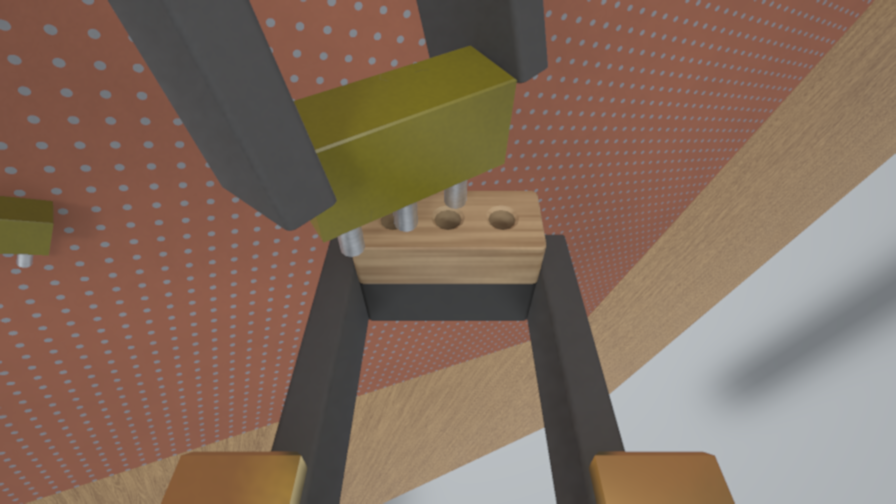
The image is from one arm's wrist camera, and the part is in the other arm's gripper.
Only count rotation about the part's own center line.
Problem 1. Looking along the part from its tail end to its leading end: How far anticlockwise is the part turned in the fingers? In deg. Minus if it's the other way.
-13

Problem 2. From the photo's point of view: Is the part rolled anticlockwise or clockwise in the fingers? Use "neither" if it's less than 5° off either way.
clockwise
